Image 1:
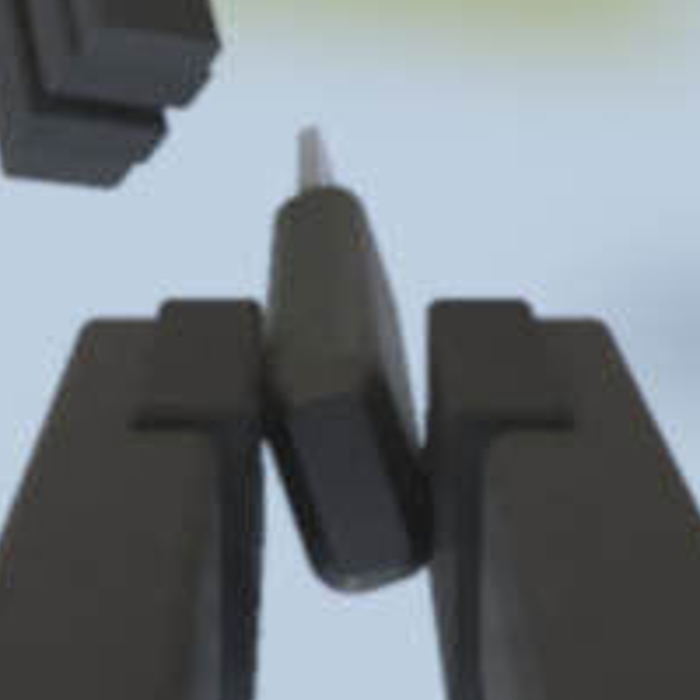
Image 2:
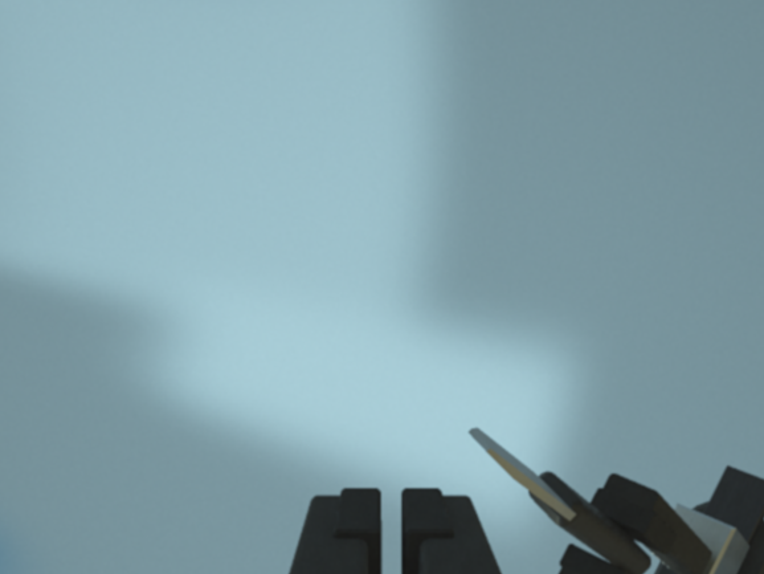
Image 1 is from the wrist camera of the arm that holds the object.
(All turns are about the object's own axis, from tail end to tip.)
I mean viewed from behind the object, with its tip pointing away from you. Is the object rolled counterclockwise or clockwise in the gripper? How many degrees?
18° counterclockwise
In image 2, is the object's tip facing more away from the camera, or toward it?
toward
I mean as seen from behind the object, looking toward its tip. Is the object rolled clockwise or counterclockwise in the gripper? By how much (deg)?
18° counterclockwise
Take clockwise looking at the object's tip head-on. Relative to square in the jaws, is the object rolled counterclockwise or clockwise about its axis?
clockwise
